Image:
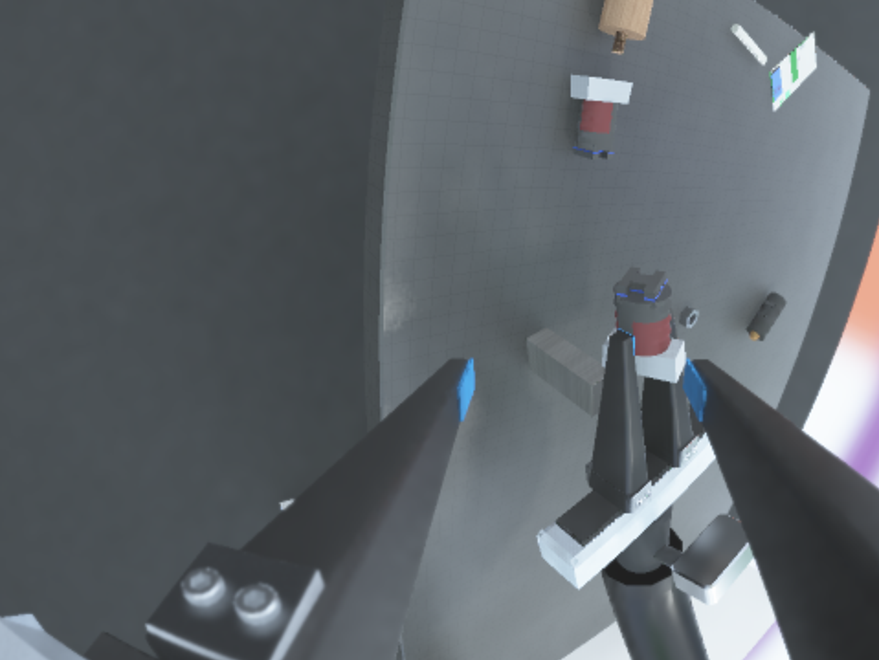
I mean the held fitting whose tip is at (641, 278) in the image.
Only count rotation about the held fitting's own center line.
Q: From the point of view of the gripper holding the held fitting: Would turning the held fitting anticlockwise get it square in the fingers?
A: Yes
